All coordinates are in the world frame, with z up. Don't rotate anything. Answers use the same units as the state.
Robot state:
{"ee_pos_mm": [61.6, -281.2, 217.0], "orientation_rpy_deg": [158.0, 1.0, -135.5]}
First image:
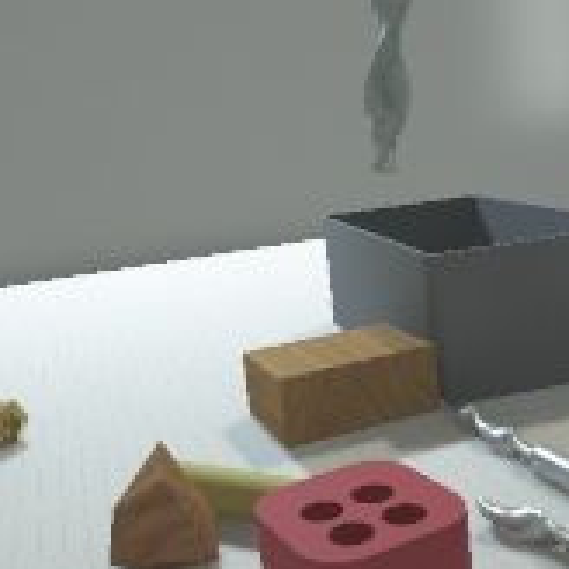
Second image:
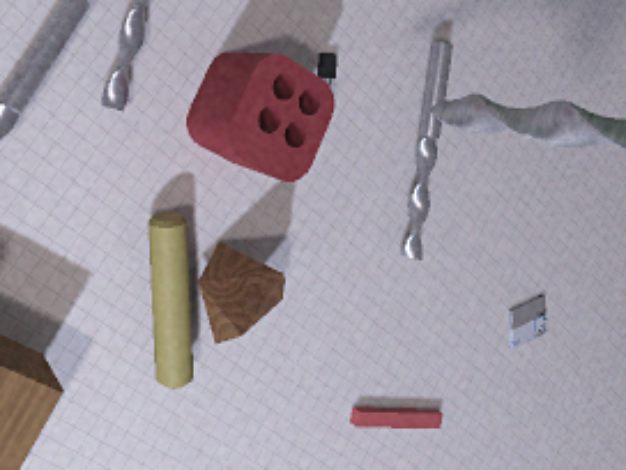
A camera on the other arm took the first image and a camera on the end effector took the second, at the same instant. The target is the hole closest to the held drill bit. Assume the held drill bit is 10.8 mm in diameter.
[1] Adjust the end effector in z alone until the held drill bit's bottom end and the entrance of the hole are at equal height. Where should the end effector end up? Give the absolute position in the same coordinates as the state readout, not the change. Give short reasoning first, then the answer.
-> Now at [61.6, -281.2, 217.0]
Move by [0.0, 0.0, -82.5]
x: 61.6 + 0.0 = 61.6
y: -281.2 + 0.0 = -281.2
z: 217.0 - 82.5 = 134.5
Final answer: [61.6, -281.2, 134.5]
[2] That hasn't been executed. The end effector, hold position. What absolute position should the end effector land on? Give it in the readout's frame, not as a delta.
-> [61.6, -281.2, 217.0]
